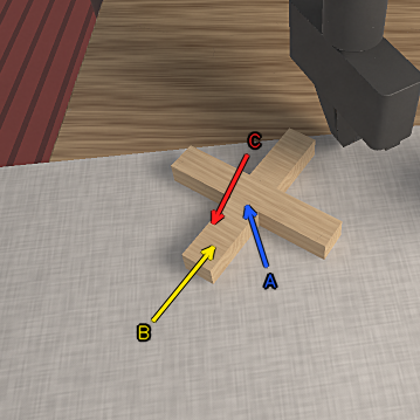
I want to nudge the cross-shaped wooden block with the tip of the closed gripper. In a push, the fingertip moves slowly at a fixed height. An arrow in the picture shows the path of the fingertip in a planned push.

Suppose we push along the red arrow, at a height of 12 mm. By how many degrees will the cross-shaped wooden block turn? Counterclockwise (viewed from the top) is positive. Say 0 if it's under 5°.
34
